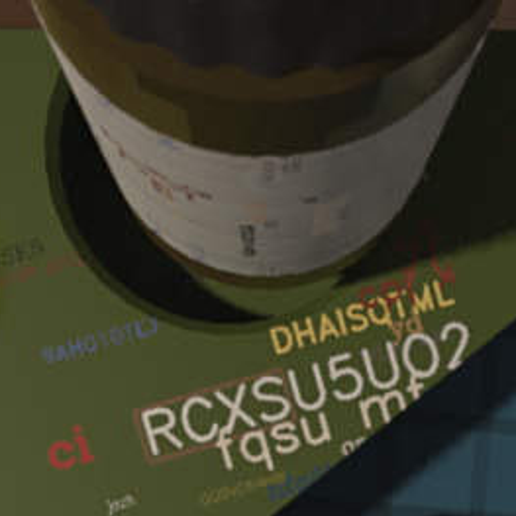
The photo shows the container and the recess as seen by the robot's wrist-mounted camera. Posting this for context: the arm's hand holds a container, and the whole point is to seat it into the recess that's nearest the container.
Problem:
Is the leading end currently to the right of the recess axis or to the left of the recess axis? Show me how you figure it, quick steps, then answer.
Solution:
Leading end at (266, 135), recess at (227, 151)
Gap along the axis ≈ 10.9 mm
Pushed straight in, it lands at (262, 157)
Its miss has a component of 35.0 px right
Scale that way ≈ 6.58 px/mm
Offset = 35.0 / 6.58 = 5.3 mm
=> right
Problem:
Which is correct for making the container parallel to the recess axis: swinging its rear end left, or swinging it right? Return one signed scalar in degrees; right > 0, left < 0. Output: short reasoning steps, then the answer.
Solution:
Leading end at (266, 135)
30 mm back along its center line: (266, 60)
If it were straight, that would be at (283, 57)
The difference has a component of 15.7 px left
At about 8.41 px/mm, that's 15.7 / 8.41 = 1.9 mm
Its rear end leans asin(1.9 / 30) = 4° that way, so its leading end points right
=> 4
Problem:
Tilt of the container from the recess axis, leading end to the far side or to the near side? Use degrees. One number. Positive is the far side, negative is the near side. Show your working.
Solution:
Leading end at (266, 135)
30 mm back along its center line: (266, 60)
If it were straight, that would be at (283, 57)
The difference has a component of 6.3 px to the near side
At about 8.56 px/mm, that's 6.3 / 8.56 = 0.7 mm
Its rear end leans asin(0.7 / 30) = 1° that way, so its leading end points to the far side
=> 1
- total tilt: 4 deg
